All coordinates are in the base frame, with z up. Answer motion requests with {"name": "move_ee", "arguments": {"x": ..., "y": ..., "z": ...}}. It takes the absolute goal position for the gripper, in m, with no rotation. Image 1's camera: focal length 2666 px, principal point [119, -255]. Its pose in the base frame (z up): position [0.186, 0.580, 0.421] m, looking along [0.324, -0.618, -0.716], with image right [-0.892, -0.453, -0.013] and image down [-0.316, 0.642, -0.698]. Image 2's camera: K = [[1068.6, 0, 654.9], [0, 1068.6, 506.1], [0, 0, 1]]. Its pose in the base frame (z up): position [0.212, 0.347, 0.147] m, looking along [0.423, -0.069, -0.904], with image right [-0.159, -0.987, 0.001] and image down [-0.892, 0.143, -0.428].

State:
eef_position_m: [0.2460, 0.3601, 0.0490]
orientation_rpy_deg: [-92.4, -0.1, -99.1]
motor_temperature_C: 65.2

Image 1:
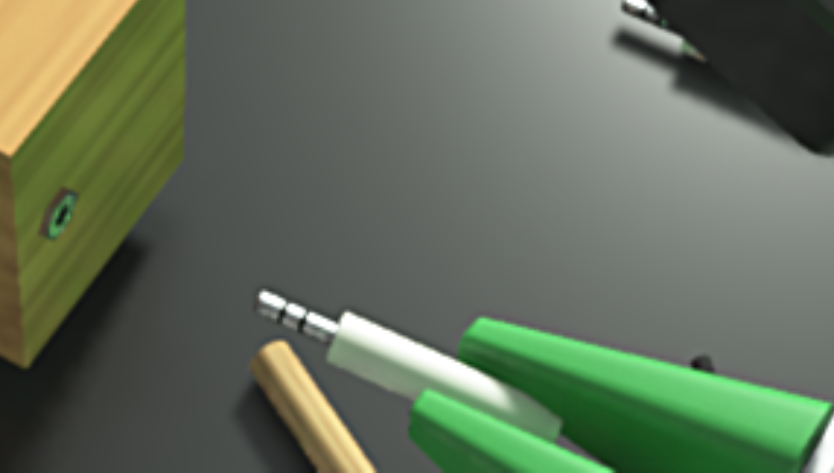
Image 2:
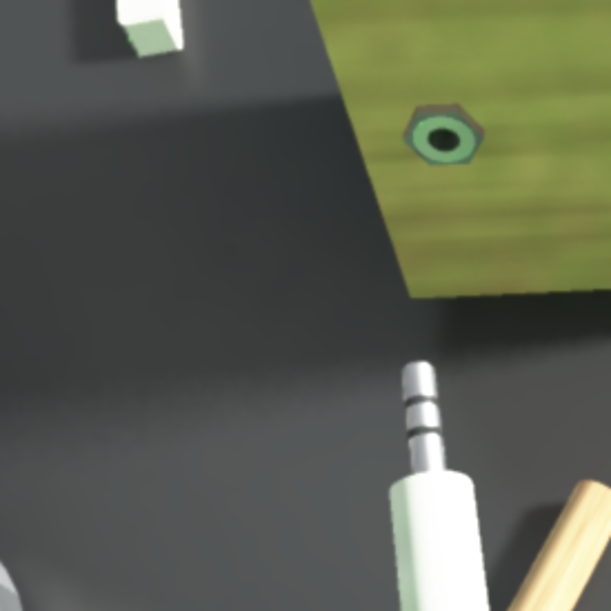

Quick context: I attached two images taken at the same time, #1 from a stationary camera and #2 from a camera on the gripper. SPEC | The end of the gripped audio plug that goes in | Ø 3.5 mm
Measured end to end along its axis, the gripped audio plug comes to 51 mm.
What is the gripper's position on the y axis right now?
0.3601
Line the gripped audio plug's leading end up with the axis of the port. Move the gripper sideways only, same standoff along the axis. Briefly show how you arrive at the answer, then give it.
Now at [0.2460, 0.3601, 0.0490]
Move by [-0.0001, -0.0007, -0.0067]
x: 0.2460 - 0.0001 = 0.2459
y: 0.3601 - 0.0007 = 0.3594
z: 0.0490 - 0.0067 = 0.0423
Answer: {"name": "move_ee", "arguments": {"x": 0.2459, "y": 0.3594, "z": 0.0423}}
